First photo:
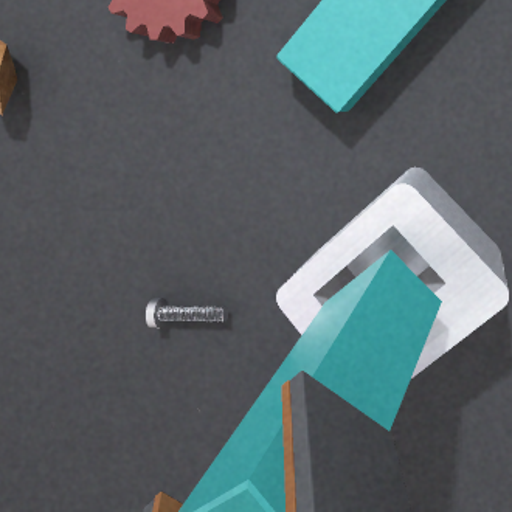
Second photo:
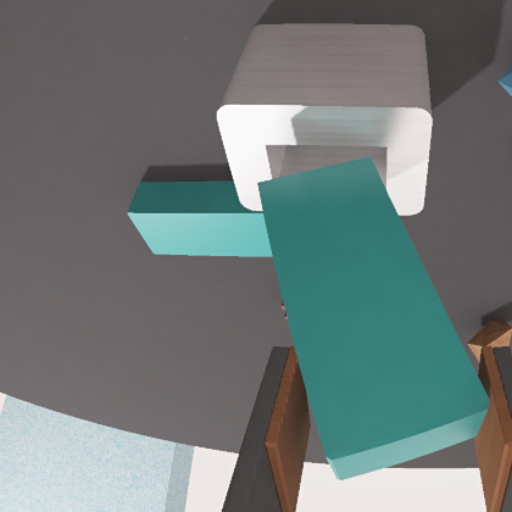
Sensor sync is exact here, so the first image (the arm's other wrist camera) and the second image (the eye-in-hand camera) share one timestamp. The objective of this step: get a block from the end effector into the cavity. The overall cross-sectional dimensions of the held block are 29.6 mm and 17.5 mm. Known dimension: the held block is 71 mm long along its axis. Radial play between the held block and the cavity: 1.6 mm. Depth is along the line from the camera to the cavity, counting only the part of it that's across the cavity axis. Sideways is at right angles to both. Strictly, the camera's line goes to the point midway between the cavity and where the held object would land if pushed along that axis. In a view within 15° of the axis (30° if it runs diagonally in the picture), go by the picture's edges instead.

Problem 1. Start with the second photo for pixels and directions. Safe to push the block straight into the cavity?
No. Tilt the block's tail end 18.2° left and 7.8° away from the camera, pivoting on its tip. Shift the block 2.1 mm right and 1.3 mm away from the camera. Then push it straight in.
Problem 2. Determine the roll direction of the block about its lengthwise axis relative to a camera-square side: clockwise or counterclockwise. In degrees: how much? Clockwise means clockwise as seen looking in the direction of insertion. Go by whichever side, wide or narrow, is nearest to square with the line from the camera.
6.8° clockwise
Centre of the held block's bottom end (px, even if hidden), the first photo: [380, 300]
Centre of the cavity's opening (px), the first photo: [376, 289]
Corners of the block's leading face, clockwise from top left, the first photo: [329, 301], [391, 251], [438, 298], [370, 345]
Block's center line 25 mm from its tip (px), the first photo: [345, 363]
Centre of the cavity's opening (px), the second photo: [327, 172]
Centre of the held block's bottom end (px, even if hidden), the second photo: [317, 192]
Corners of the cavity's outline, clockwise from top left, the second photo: [264, 144], [387, 146], [386, 198], [275, 195]
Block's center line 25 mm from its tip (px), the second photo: [341, 264]
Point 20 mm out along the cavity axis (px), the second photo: [320, 230]
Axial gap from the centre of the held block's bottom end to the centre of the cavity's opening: 8.7 mm
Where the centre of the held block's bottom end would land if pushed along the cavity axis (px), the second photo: [320, 168]
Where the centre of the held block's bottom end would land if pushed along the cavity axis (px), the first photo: [385, 289]
